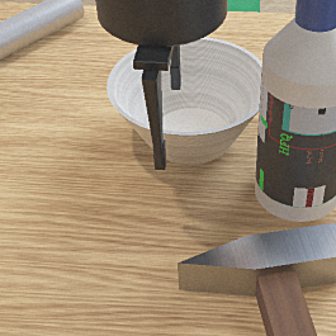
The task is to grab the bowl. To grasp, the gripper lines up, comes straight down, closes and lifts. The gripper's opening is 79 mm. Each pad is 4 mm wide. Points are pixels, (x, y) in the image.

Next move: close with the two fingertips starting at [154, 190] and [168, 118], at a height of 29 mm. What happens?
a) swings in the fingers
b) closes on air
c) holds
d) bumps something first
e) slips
a
